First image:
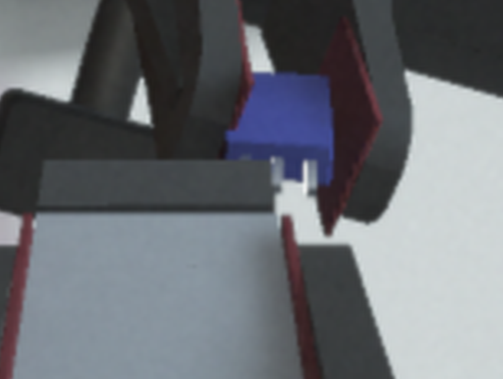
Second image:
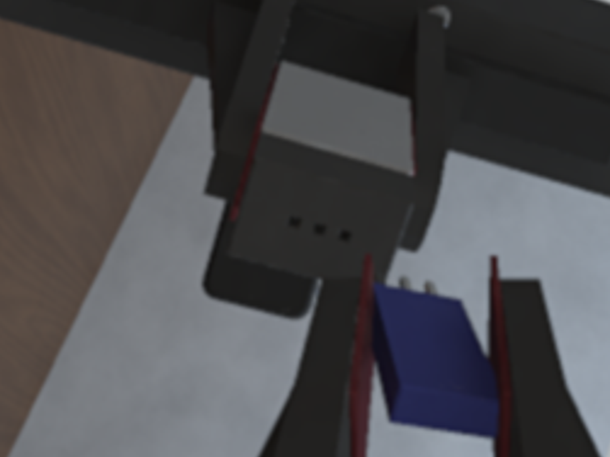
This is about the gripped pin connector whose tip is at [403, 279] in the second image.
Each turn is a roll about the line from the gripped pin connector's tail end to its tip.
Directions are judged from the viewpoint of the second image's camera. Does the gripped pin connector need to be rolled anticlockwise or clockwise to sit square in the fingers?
anticlockwise
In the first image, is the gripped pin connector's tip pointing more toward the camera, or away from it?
toward
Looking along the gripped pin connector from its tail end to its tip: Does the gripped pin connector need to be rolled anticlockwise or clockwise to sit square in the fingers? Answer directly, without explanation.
anticlockwise
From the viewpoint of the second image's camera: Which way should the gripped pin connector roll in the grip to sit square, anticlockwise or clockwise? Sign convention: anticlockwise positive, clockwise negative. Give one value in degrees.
15
